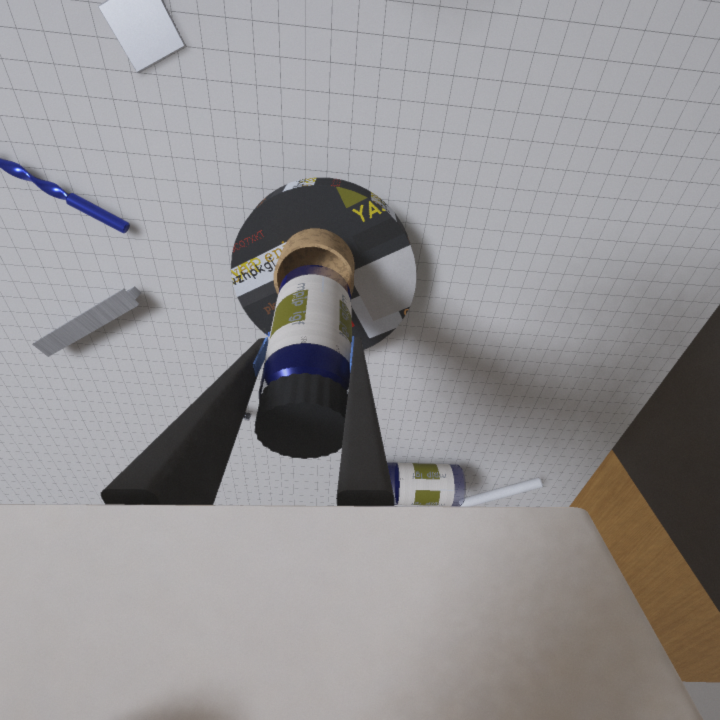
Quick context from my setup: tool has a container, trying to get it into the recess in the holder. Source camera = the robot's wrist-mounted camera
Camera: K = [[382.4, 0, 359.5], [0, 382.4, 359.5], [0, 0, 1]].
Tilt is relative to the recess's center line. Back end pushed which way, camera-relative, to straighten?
Toward the camera.
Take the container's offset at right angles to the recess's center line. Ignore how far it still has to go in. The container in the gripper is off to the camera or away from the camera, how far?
Away from the camera, 1.8 mm.
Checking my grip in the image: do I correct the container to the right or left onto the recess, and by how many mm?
Left, 1.8 mm
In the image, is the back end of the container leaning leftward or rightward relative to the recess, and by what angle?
Rightward, 4°
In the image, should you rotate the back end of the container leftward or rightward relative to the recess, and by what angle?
Leftward, 4°
